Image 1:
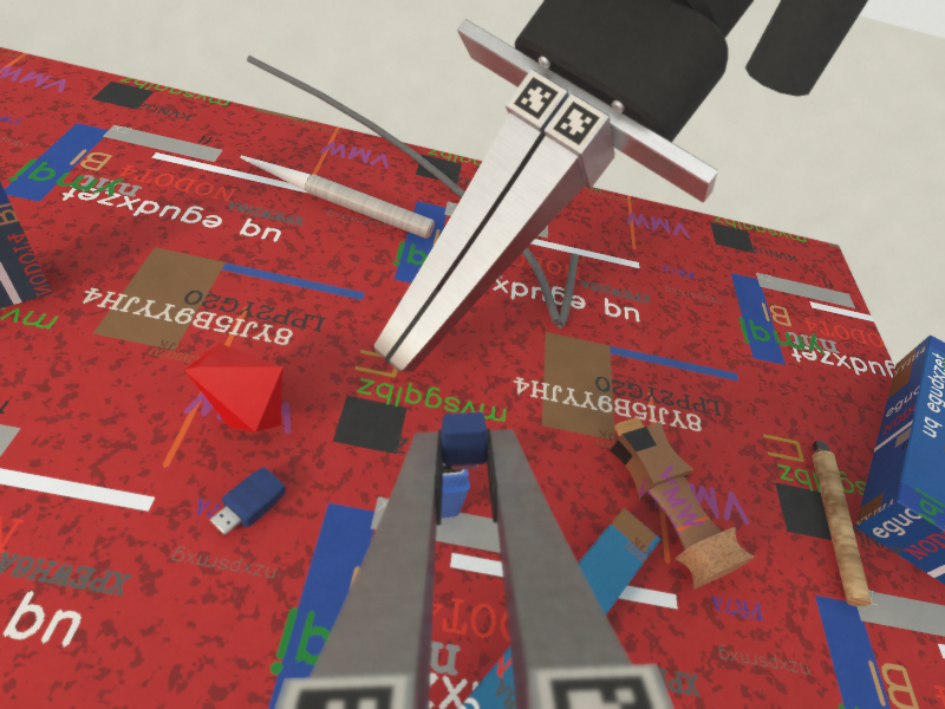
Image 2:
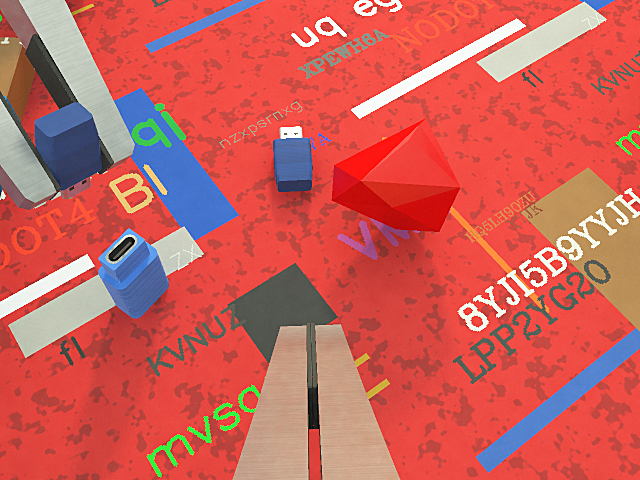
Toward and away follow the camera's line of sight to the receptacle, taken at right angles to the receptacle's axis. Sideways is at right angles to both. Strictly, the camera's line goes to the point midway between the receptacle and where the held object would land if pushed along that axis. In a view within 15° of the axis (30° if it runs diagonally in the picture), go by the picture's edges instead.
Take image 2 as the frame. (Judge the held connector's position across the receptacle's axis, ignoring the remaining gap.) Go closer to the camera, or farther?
Closer.

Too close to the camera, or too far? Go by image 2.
Too far.

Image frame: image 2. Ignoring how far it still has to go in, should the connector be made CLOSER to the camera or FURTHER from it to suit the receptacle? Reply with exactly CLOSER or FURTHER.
CLOSER

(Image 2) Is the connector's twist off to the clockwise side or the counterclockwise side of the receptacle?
clockwise

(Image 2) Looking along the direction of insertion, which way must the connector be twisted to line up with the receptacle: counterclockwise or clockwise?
counterclockwise

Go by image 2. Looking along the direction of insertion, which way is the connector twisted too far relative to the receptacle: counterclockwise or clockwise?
clockwise

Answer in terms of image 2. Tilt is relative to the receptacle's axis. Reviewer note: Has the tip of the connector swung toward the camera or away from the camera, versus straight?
The tip has swung 3.0° toward the camera.

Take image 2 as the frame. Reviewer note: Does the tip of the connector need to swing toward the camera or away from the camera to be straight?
The tip needs to swing 3.0° away from the camera.

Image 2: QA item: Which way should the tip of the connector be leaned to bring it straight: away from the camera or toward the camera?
The tip should be leaned 3.0° away from the camera.

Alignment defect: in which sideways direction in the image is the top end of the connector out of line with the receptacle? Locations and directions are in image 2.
Right

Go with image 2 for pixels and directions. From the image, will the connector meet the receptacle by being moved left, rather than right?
No

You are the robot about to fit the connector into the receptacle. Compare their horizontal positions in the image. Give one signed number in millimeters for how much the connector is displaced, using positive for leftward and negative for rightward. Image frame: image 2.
+4 mm
